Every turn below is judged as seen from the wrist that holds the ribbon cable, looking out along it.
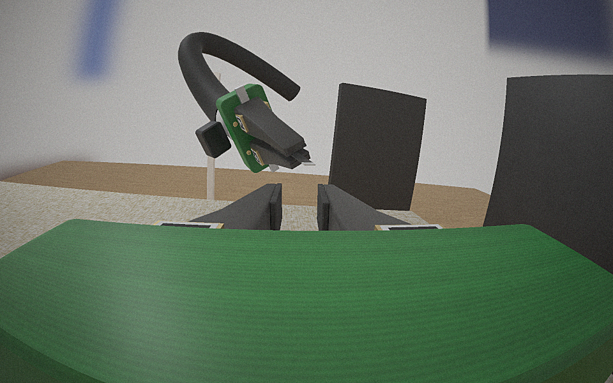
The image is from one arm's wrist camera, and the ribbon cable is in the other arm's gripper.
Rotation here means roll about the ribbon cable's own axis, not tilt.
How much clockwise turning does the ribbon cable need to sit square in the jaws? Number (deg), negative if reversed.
31
